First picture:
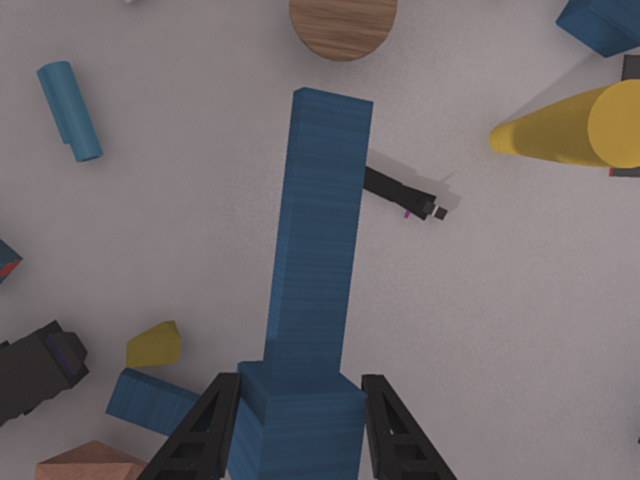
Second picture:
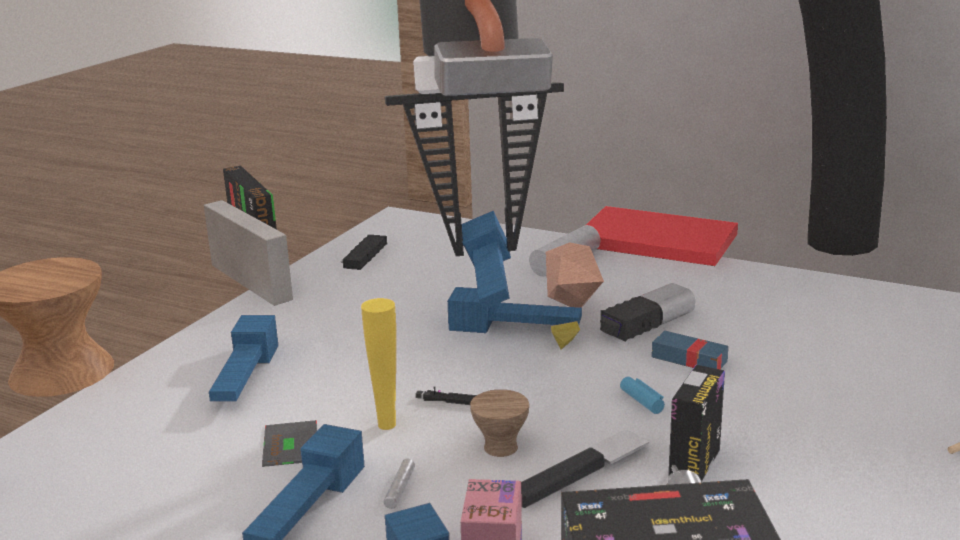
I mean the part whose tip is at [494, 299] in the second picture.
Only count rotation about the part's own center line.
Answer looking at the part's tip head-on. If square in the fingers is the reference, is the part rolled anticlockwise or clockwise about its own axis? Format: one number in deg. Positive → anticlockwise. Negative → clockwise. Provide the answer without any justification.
22
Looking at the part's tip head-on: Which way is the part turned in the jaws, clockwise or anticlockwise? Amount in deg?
22° anticlockwise
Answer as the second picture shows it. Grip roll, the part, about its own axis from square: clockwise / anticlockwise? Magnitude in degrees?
22° anticlockwise
